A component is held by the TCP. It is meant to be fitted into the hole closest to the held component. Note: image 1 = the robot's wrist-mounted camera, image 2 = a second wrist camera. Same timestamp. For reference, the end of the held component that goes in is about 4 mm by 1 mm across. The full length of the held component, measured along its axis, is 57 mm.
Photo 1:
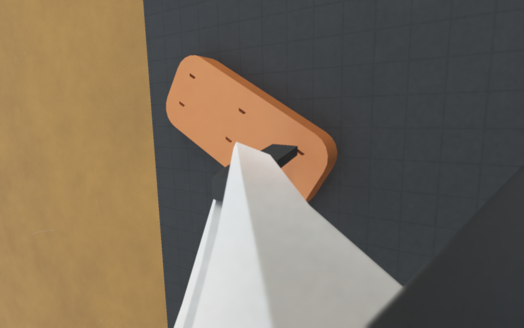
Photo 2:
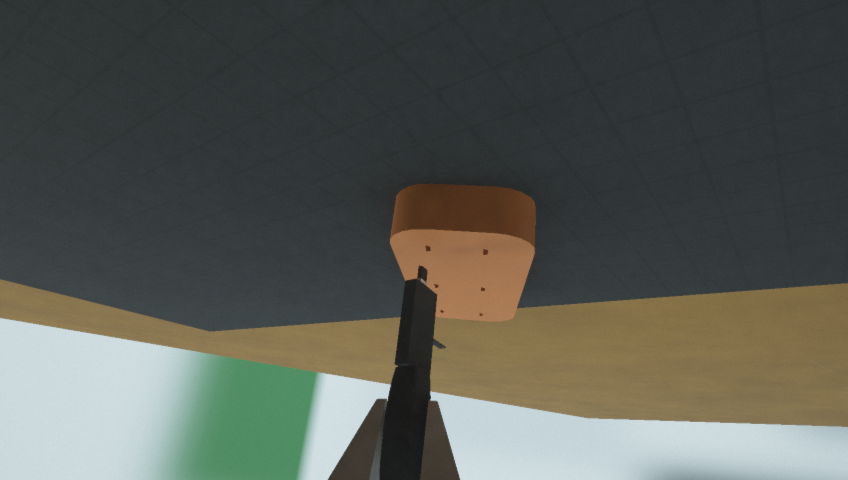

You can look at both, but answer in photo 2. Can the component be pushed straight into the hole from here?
No. Swing the component's back end 9° away from the camera, pivoting on its leading end. Turn it 28° clockwise, as seen from its back end. Shift the component 0.6 mm right and 4.0 mm toward the camera. Then guide it straight in.
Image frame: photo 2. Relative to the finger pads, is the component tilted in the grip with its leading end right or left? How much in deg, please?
Right, 2°
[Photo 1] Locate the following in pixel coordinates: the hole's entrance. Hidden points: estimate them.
(299, 152)
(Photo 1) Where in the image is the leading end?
(289, 146)
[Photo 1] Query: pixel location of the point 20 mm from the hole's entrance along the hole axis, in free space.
(279, 158)
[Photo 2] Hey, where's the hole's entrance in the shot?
(428, 248)
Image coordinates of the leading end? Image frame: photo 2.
(423, 268)
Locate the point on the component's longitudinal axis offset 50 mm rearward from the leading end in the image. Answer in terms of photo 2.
(402, 462)
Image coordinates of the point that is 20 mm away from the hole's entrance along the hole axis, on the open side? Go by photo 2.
(420, 319)
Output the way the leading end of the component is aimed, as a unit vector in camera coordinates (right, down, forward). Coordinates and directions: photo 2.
[0.09, -0.84, 0.53]
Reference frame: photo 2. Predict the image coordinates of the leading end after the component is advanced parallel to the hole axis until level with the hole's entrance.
(425, 253)
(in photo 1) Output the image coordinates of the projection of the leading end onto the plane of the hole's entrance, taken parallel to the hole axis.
(294, 145)
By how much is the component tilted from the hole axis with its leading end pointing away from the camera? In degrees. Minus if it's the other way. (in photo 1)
5
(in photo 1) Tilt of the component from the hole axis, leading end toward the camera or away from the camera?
Away
